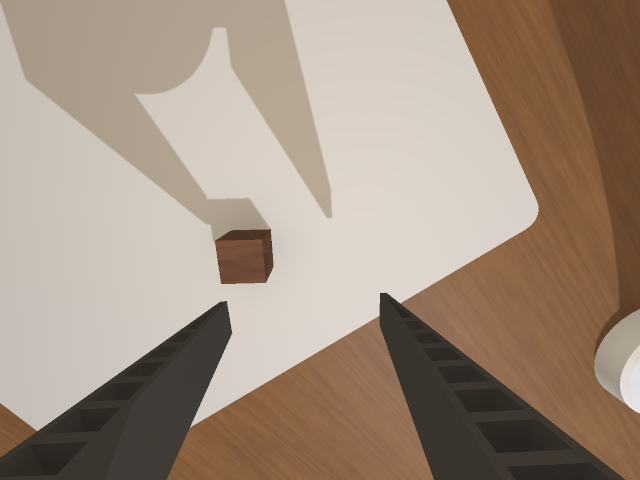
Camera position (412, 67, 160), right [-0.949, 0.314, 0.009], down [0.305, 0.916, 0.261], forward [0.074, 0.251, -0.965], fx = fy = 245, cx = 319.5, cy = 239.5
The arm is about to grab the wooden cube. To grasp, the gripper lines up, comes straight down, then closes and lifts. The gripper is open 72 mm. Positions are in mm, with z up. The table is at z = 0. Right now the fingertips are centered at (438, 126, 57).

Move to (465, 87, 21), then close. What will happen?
It's held firmly, and lifts cleanly.

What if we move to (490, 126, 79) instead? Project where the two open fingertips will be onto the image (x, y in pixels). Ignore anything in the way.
(94, 383) and (270, 374)

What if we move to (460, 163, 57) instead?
(219, 388) and (356, 381)

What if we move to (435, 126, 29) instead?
(250, 289) and (373, 283)

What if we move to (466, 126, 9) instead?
(216, 289) and (322, 283)
